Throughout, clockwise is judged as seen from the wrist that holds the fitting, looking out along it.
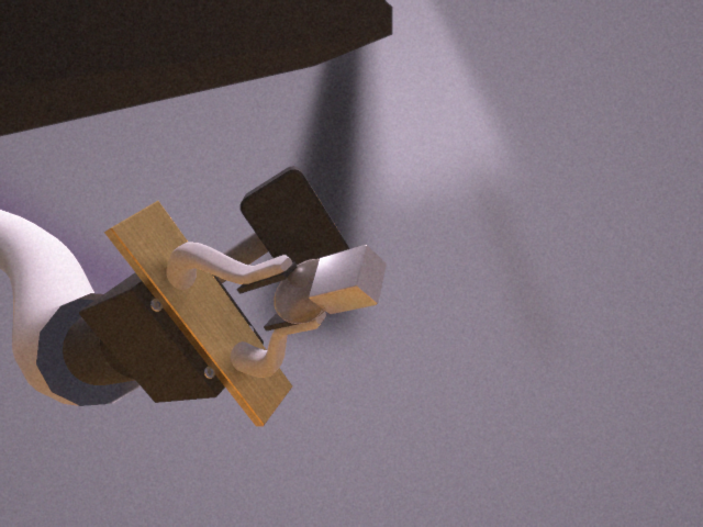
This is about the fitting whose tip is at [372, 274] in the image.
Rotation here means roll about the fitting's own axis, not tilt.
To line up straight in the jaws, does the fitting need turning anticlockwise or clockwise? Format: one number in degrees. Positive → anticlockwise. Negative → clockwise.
24

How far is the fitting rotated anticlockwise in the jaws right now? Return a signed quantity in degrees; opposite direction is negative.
-24
